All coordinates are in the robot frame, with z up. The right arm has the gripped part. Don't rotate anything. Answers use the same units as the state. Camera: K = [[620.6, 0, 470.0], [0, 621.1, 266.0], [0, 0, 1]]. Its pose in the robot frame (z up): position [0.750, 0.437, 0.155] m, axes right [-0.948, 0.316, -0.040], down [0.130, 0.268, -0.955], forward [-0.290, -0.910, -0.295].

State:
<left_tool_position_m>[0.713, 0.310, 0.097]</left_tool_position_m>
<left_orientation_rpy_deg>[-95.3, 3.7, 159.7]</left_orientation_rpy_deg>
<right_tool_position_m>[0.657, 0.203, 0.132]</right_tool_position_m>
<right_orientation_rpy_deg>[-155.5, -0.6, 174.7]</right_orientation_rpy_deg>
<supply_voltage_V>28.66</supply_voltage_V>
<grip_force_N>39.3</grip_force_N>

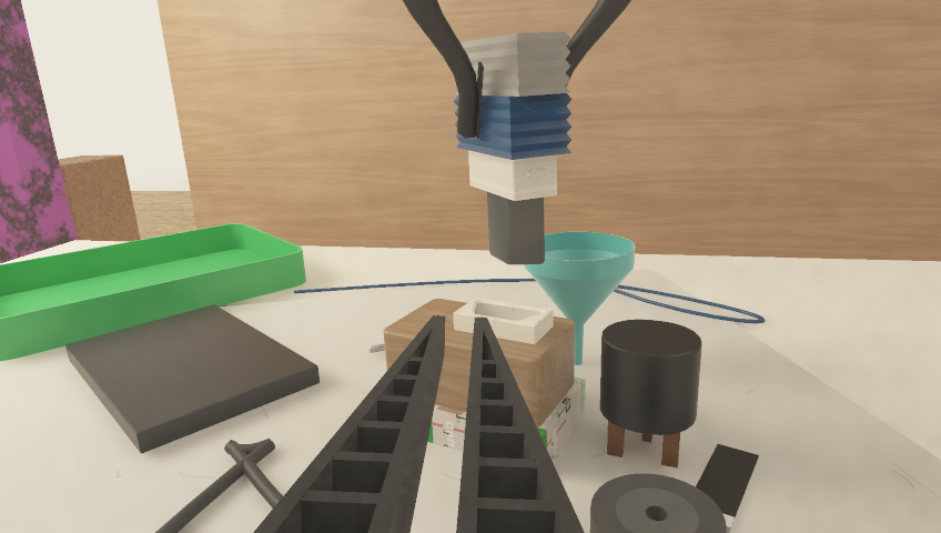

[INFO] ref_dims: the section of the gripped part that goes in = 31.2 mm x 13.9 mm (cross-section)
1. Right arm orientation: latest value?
[-155.5, -0.6, 174.7]
